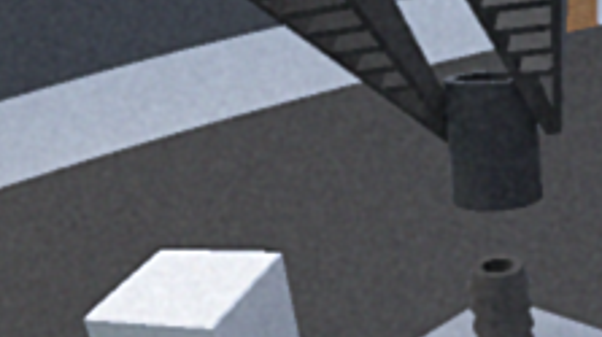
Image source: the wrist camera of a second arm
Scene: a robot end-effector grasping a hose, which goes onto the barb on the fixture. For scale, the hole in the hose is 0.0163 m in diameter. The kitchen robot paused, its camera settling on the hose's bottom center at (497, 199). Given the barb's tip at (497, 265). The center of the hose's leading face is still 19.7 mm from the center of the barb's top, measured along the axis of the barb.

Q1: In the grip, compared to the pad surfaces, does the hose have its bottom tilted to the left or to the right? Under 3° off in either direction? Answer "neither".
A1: Left
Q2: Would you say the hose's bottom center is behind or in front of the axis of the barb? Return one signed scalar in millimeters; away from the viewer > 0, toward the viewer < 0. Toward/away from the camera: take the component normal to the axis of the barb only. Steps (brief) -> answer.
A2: Bottom at (497, 199), barb at (497, 265)
Gap along the axis ≈ 19.7 mm
Pushed straight on, it lands at (504, 274)
Its miss has a component of 10.0 px toward the viewer
Scale that way ≈ 1.84 px/mm
Offset = 10.0 / 1.84 = 5.4 mm
Answer: -5.4
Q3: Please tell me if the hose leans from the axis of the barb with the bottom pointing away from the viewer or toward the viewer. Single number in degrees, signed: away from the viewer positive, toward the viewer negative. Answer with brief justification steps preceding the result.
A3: Bottom at (497, 199)
20 mm back along its center line: (492, 114)
If it were straight, that would be at (489, 116)
The difference has a component of 3.1 px away from the viewer
At about 1.3 px/mm, that's 3.1 / 1.3 = 2.4 mm
Its back end leans asin(2.4 / 20) = 7° that way, so its bottom points toward the viewer
Answer: -7
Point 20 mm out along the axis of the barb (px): (490, 189)
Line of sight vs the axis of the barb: 64°
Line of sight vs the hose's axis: 75°
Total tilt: 7°
